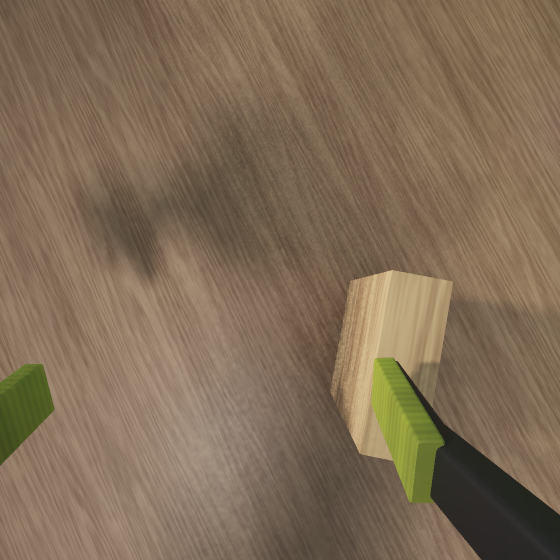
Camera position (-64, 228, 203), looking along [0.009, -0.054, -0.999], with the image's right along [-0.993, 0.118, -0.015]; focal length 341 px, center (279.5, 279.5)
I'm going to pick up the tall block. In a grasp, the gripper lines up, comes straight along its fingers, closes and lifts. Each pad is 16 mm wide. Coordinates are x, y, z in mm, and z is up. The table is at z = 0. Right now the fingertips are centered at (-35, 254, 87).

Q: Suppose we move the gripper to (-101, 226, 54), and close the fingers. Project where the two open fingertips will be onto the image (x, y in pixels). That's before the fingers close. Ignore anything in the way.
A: (243, 284) and (494, 279)

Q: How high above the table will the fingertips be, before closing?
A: 54 mm

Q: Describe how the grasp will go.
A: It's held firmly, and lifts cleanly.

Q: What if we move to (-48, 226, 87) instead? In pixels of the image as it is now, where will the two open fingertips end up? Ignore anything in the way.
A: (78, 301) and (397, 294)

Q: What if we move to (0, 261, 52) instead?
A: (27, 390) and (273, 386)

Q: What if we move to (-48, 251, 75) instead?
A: (103, 366) and (395, 361)
